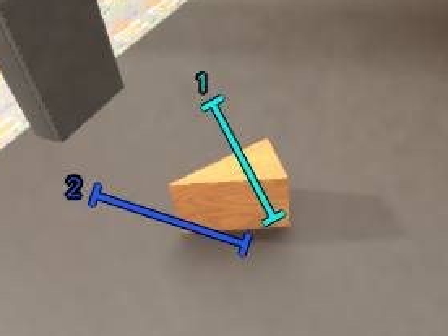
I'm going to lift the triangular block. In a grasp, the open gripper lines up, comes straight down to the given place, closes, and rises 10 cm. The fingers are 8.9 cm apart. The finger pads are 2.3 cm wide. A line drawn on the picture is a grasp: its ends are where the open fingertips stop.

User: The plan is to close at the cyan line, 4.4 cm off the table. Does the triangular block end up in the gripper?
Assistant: No.
